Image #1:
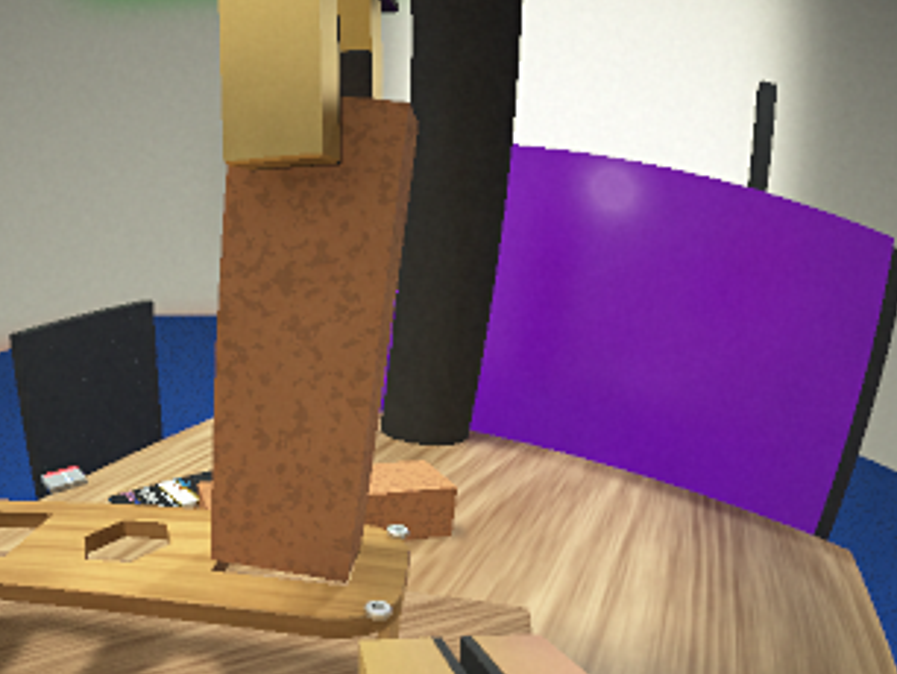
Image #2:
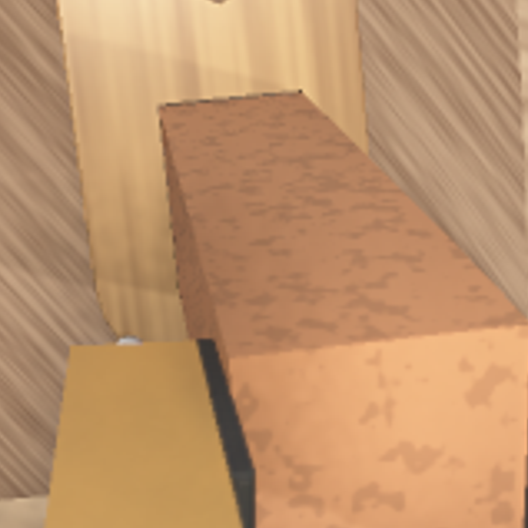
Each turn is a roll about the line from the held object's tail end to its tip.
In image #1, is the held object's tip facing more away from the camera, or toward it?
away
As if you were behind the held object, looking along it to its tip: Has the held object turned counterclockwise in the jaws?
yes
